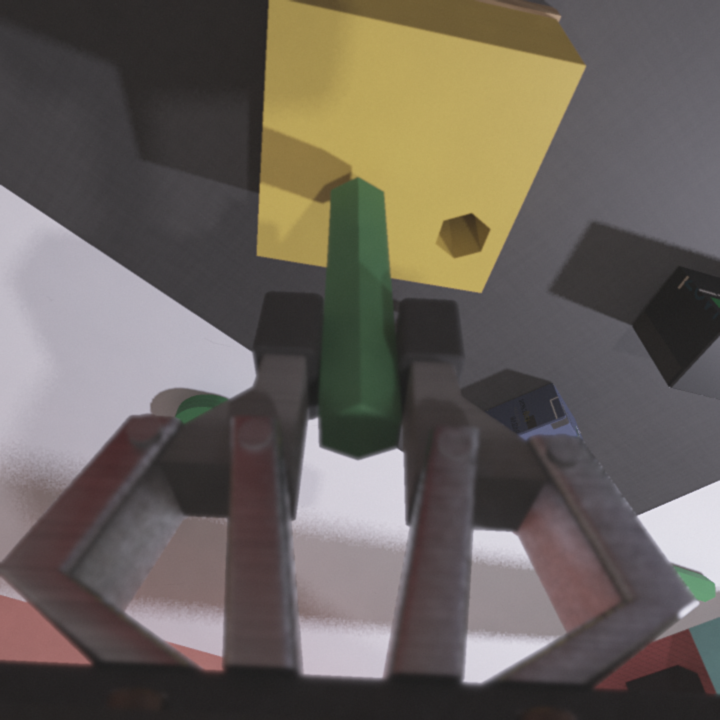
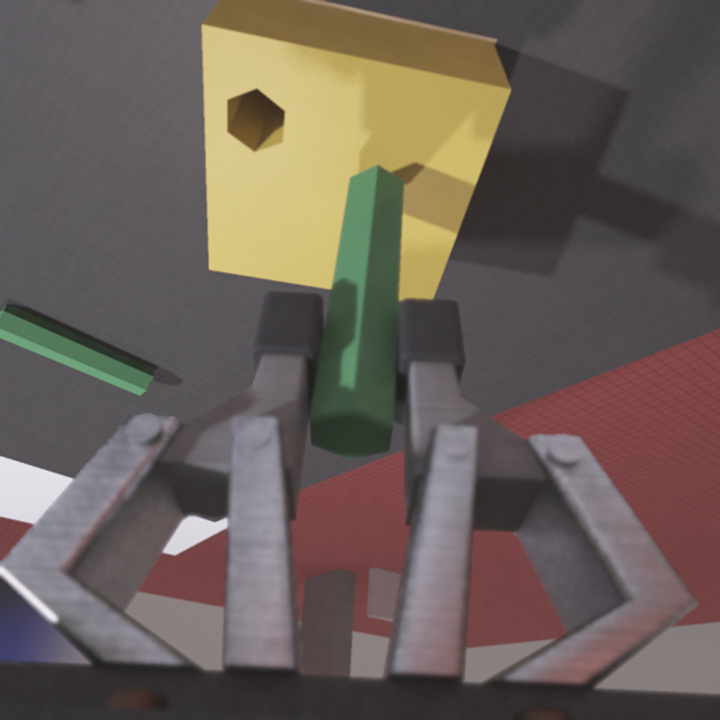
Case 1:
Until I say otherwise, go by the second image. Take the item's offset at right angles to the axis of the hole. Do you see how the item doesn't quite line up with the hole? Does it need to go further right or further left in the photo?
It needs to go further left.

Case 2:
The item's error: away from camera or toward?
Away from the camera.

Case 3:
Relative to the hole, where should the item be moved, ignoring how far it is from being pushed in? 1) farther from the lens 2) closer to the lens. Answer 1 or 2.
2

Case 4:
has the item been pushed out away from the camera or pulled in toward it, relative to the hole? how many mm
pushed out away from the camera, 7.1 mm

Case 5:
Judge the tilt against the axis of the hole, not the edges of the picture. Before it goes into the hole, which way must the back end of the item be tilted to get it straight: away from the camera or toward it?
The back end must be tilted 2° toward the camera.

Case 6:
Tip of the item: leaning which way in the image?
Right

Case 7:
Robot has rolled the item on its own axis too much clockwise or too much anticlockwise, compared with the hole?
anticlockwise

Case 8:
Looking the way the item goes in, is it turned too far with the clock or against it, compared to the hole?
Against it

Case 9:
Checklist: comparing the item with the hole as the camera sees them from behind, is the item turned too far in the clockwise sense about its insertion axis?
No
